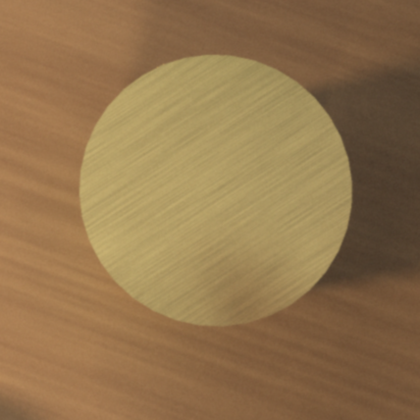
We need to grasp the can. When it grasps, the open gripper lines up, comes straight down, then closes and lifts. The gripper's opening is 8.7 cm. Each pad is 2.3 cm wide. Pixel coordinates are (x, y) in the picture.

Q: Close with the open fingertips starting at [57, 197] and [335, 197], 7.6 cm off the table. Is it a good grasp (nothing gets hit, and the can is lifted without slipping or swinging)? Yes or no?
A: Yes
